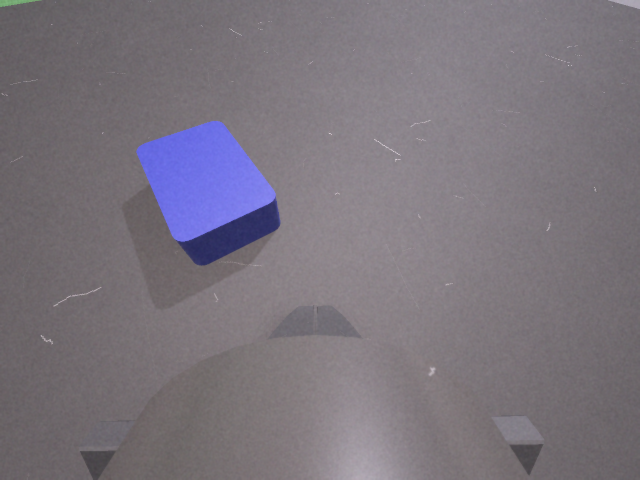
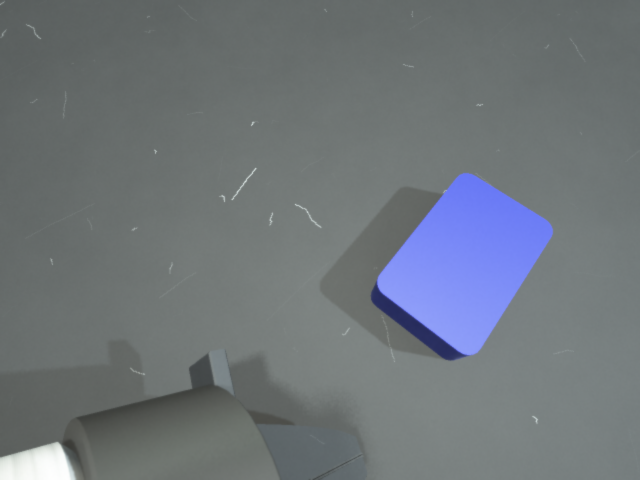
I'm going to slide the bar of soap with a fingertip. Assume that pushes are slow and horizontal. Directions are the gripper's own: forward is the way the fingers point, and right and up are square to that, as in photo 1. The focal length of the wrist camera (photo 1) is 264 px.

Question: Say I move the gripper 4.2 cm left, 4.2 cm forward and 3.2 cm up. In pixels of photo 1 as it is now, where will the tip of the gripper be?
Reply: (230, 216)

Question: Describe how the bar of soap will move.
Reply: It slides along with almost no turn.

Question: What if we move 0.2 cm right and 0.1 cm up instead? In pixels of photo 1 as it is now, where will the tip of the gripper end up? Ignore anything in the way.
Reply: (321, 322)
